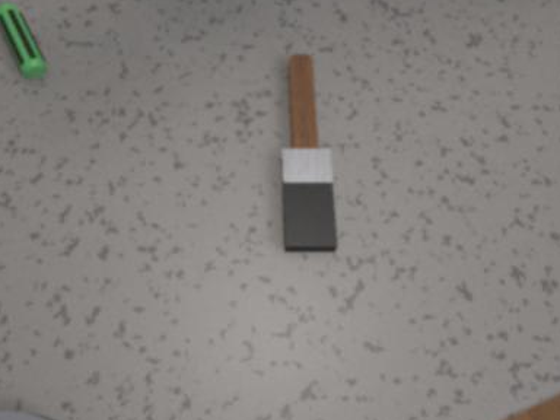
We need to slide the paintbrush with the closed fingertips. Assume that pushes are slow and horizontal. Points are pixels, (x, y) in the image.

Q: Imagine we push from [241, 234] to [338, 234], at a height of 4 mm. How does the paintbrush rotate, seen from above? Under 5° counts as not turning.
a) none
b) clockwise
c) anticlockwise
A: c
